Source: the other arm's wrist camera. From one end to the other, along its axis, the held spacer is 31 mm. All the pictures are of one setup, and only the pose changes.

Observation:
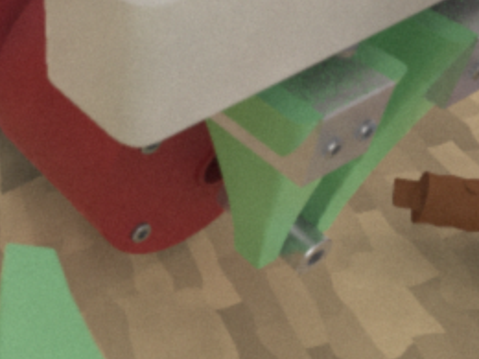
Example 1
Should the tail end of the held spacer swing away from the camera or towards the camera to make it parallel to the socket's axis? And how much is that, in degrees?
0°

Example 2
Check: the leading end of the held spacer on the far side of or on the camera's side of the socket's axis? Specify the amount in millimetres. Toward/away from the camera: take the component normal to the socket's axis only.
Far side, 3.0 mm
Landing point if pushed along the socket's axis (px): [218, 176]
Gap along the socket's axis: 5.7 mm

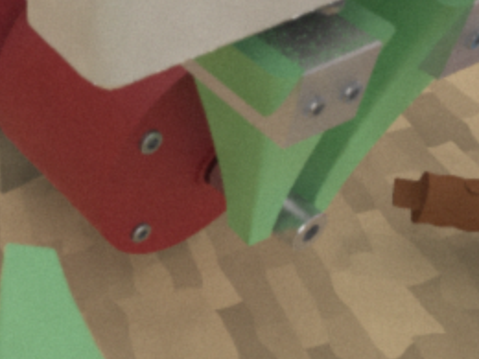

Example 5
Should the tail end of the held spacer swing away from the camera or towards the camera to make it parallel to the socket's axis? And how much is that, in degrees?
Away, 3°

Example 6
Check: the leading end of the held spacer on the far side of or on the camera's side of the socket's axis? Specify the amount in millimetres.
Camera's side, 0.3 mm
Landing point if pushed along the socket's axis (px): [220, 165]
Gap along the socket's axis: 2.2 mm

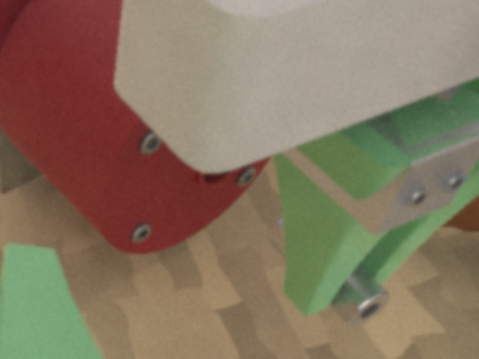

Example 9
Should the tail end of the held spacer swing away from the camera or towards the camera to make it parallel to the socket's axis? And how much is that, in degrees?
Away, 4°

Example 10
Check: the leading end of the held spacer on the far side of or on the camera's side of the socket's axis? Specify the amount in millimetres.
Far side, 2.5 mm
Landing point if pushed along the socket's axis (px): [219, 173]
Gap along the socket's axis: 25.4 mm

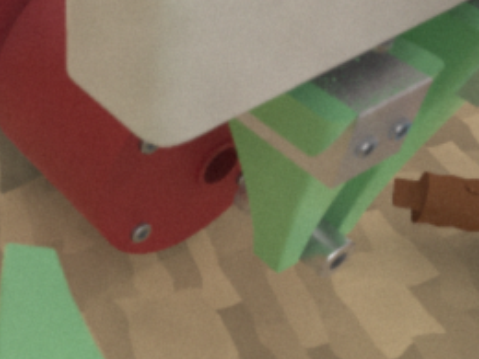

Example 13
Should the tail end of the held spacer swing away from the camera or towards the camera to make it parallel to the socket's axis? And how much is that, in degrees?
0°

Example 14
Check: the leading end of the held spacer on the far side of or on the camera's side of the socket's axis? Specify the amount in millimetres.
0.0 mm
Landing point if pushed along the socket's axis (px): [221, 165]
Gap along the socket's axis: 11.5 mm

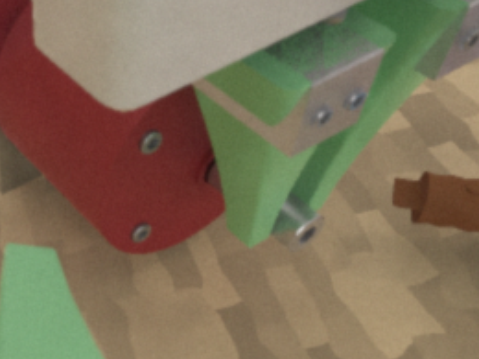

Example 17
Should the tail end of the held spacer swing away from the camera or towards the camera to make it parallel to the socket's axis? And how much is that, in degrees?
0°

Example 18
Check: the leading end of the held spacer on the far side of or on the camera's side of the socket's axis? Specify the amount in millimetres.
Far side, 0.1 mm
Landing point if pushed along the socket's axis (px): [221, 165]
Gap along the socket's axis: 1.2 mm

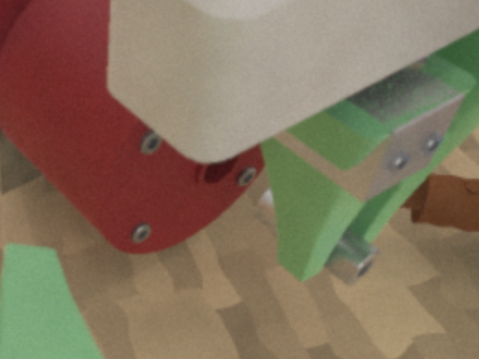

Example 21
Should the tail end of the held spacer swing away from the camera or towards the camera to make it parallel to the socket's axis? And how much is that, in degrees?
Towards, 5°

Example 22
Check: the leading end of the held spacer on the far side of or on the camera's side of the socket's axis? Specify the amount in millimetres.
Far side, 4.9 mm
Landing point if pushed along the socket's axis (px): [229, 169]
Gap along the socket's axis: 15.4 mm

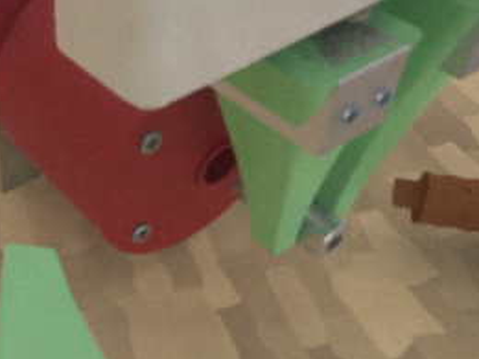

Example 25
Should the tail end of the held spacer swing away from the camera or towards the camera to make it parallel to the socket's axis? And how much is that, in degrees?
Towards, 1°

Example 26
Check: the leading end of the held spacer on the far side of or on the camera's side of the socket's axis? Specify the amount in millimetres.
Far side, 1.6 mm
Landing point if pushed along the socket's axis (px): [228, 162]
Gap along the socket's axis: 6.8 mm

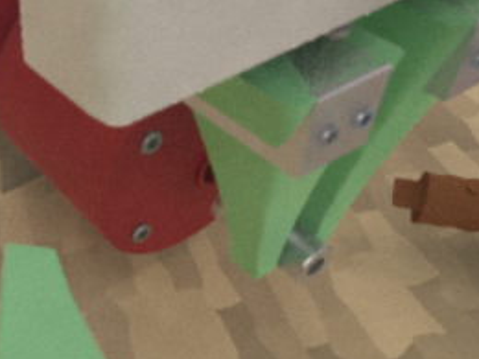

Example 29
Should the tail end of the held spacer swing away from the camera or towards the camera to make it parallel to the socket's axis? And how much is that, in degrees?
Away, 3°

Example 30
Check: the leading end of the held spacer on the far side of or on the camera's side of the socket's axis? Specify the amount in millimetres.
Camera's side, 4.4 mm
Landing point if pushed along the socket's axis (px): [201, 176]
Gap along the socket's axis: 10.6 mm
